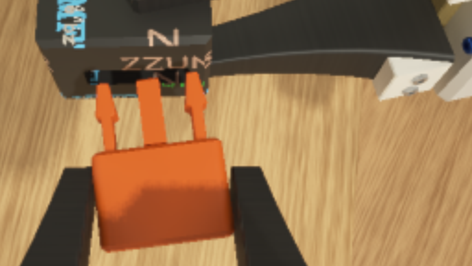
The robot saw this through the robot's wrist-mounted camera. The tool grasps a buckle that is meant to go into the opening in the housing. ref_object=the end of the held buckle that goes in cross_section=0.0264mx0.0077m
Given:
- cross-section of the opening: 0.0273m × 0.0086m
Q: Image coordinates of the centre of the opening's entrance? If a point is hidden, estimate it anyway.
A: (137, 76)
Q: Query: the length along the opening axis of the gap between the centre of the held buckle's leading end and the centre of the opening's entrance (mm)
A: 6.7 mm
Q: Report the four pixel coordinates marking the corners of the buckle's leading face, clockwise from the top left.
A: (96, 84), (197, 71), (196, 82), (100, 94)
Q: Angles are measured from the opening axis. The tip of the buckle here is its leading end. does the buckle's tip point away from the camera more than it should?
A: no
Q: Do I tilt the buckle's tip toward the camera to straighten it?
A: No.
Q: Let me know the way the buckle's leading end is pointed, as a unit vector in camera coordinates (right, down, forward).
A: [-0.13, -0.97, 0.21]
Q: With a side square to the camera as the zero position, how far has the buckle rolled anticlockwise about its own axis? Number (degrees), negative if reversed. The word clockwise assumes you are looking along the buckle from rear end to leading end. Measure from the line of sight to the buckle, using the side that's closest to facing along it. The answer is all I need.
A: 0
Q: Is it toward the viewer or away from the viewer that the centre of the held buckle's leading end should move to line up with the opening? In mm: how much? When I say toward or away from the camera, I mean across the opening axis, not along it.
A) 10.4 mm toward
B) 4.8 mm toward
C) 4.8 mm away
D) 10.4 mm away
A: D
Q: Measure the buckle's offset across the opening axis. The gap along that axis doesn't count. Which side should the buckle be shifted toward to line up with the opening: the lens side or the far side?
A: the far side
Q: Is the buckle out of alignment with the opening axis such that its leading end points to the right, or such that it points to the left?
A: Left
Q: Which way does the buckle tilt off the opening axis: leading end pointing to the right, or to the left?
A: Left
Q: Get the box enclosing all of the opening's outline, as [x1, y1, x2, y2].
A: [82, 68, 190, 85]
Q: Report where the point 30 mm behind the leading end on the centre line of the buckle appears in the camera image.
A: (163, 207)
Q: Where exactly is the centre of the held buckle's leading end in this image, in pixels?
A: (147, 83)
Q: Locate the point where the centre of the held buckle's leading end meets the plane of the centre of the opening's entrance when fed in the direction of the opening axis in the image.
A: (147, 58)
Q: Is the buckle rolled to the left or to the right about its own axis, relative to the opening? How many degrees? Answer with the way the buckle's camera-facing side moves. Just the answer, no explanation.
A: Right, 1 deg
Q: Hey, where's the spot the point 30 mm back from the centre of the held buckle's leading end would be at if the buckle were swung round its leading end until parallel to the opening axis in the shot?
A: (147, 205)
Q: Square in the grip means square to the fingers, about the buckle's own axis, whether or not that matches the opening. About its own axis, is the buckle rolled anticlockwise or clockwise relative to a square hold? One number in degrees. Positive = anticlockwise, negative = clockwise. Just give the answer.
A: 1
